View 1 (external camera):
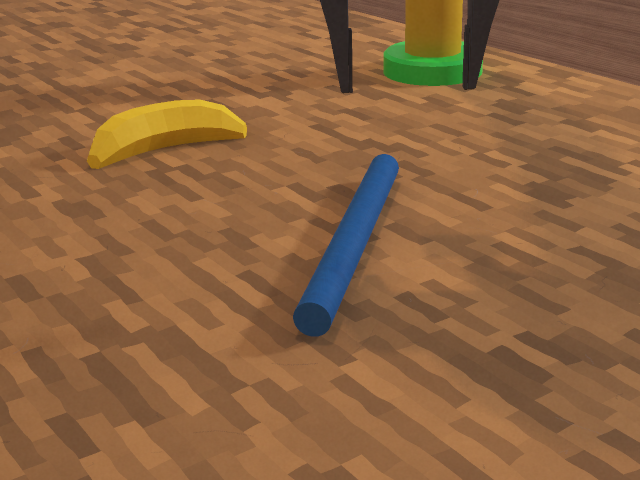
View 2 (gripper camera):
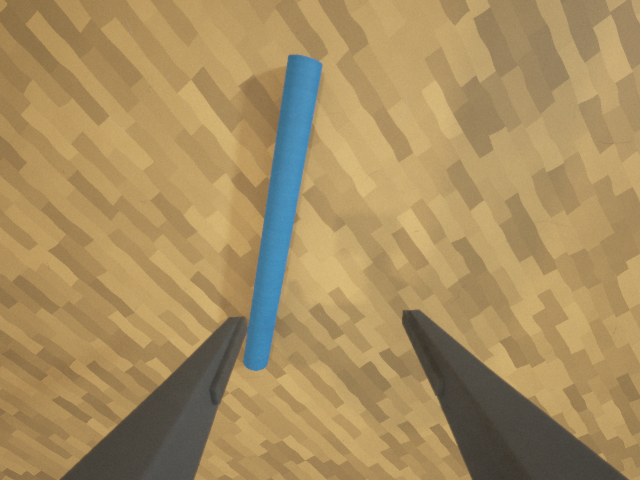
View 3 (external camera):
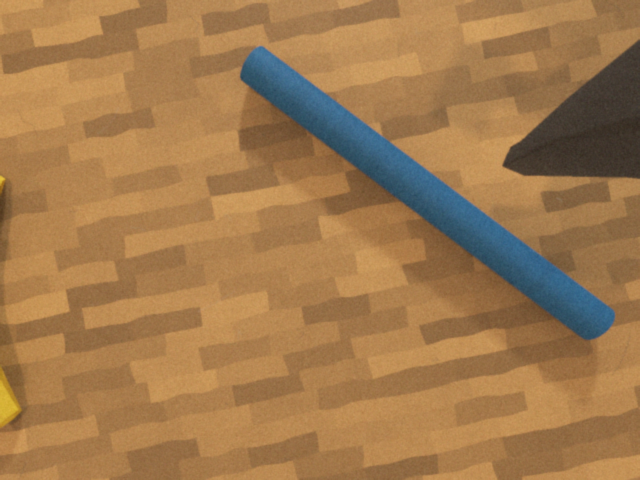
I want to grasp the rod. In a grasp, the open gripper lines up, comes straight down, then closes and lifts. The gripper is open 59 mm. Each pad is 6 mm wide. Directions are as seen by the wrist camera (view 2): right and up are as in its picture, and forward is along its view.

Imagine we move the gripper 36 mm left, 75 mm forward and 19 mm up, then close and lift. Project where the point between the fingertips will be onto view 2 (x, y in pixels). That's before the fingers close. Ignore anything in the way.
(267, 257)

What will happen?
It slips out of the fingers as they lift.
